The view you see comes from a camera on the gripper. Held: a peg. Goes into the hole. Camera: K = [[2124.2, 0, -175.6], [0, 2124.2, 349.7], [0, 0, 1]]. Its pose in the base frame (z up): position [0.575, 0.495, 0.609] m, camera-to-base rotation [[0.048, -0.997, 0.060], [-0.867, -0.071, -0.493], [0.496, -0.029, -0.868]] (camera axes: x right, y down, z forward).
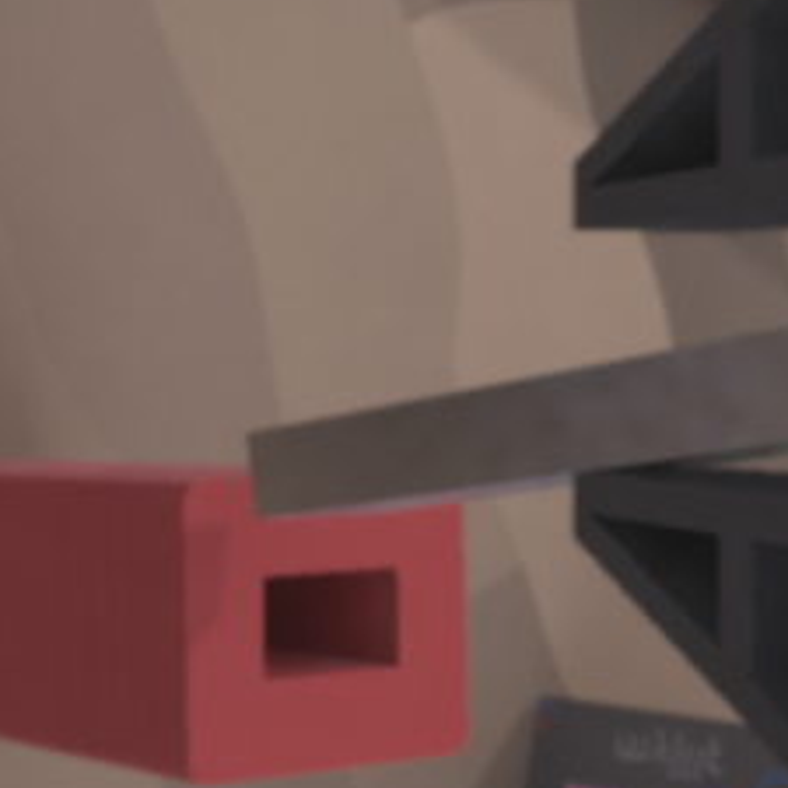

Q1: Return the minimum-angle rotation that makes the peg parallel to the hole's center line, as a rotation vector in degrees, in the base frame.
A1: [-2, -8, 0]

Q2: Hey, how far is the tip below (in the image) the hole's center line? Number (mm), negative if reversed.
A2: -8.0

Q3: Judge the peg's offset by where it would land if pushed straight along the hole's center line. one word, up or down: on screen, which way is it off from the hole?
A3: up

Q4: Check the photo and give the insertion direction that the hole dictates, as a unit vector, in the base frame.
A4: [0.00, 0.00, -1.00]

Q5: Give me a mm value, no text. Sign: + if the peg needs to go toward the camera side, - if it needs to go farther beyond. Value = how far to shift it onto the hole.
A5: -7.0

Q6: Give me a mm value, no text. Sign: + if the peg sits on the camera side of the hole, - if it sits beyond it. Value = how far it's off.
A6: 7.0

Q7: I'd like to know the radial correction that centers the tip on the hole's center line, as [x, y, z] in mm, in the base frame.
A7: [-8.3, -6.7, 0.0]

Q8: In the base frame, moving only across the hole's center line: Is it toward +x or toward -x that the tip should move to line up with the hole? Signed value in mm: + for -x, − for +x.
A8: +8.3

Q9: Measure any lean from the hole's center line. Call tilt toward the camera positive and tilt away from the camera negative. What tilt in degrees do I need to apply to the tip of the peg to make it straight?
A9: -2°

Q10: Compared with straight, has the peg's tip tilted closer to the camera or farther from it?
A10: Closer to the camera.

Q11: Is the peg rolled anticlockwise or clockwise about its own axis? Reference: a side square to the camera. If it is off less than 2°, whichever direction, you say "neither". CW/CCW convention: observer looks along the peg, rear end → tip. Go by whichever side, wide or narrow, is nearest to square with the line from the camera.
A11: Clockwise
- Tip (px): (307, 474)
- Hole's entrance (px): (332, 622)
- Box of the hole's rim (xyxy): [261, 566, 400, 681]
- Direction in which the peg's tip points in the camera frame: [-0.53, 0.17, 0.83]
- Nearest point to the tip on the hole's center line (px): (394, 630)
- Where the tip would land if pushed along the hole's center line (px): (246, 472)
